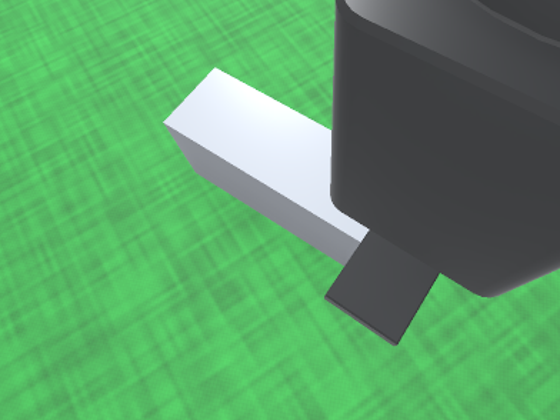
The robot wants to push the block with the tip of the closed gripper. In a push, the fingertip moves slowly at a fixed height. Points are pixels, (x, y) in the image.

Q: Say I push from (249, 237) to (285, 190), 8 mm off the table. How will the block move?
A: It slides along with almost no turn.
